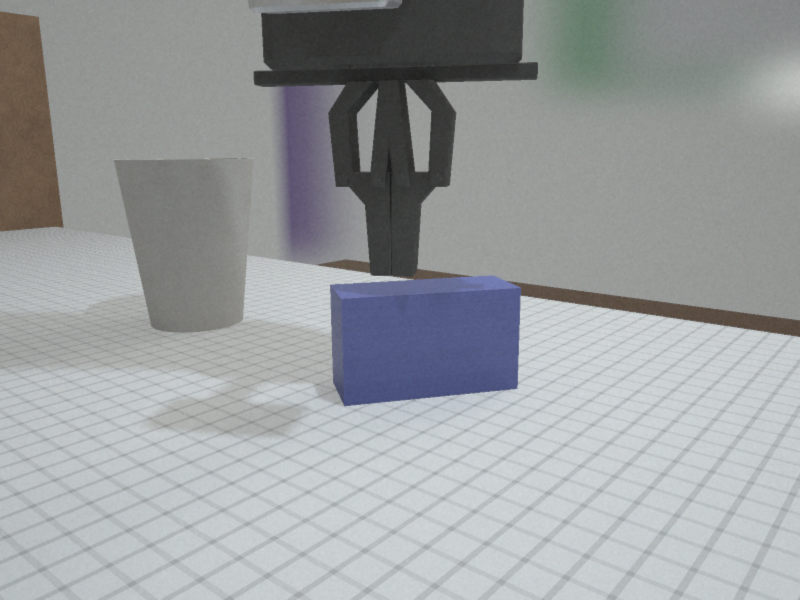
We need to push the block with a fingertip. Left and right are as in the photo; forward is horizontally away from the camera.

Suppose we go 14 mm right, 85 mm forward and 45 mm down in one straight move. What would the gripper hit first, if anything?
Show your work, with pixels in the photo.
Path of the gripper's tip: (394, 273) to (420, 323)
Height above the table: 59 mm to 14 mm
After 21 mm, a finger hits the block at (396, 288).
Answer: The block
